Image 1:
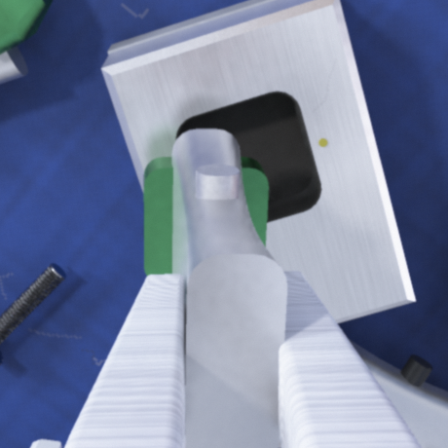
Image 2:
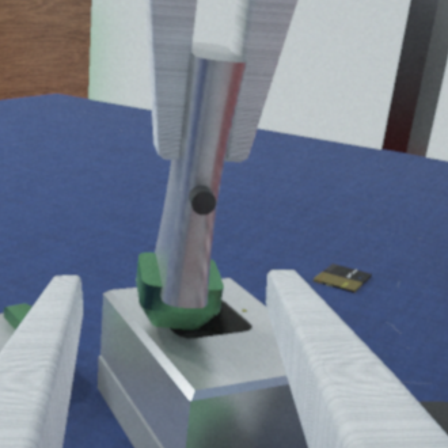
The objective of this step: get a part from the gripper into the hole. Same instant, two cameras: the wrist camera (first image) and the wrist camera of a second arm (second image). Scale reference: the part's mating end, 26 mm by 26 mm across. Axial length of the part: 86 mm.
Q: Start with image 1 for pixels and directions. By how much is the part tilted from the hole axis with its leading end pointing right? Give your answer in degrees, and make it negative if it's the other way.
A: -3
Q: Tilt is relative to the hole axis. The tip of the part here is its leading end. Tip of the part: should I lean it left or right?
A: Right.
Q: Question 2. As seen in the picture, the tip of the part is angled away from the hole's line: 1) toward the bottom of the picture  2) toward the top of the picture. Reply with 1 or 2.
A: 2
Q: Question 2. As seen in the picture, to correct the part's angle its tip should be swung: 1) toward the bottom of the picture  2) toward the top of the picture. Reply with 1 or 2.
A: 1
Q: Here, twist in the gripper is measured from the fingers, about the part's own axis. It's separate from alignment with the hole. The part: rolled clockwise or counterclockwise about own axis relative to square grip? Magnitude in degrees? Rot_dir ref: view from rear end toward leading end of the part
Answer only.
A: 2° clockwise
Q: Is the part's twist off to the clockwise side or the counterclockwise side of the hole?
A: clockwise
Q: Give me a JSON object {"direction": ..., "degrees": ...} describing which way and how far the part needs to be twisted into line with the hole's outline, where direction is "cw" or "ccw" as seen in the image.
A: {"direction": "ccw", "degrees": 18}
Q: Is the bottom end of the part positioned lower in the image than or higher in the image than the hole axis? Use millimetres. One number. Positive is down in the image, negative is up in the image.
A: +7.9
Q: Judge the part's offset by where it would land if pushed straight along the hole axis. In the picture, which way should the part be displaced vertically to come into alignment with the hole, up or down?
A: Up
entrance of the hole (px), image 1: [249, 164]
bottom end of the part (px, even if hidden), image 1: [200, 202]
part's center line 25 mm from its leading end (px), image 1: [207, 240]
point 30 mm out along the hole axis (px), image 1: [258, 200]
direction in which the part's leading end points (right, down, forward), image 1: [-0.03, -0.38, 0.93]
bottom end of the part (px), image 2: [173, 316]
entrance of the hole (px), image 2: [201, 316]
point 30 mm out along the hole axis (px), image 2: [209, 235]
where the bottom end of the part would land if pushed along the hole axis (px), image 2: [172, 326]
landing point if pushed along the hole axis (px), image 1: [200, 198]
